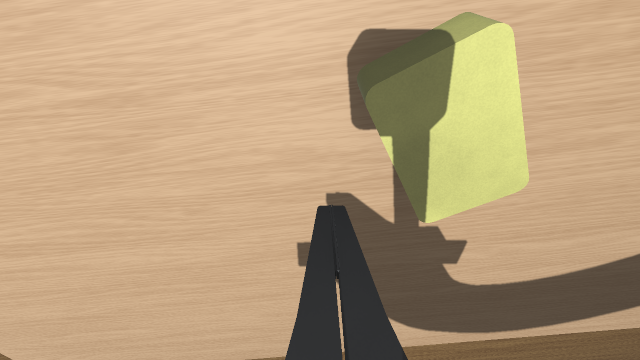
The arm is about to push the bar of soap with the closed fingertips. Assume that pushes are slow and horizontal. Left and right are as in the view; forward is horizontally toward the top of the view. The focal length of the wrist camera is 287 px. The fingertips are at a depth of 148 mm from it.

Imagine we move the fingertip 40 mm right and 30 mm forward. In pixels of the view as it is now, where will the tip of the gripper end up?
(419, 158)

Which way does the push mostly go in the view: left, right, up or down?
right

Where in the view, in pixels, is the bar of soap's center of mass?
(445, 132)

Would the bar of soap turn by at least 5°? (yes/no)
no

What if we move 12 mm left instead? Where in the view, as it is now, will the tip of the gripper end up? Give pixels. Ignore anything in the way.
(308, 209)

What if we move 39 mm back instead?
(329, 256)

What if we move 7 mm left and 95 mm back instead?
(318, 305)

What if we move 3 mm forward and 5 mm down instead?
(330, 197)

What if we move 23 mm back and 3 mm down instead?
(329, 235)

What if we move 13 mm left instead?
(305, 209)
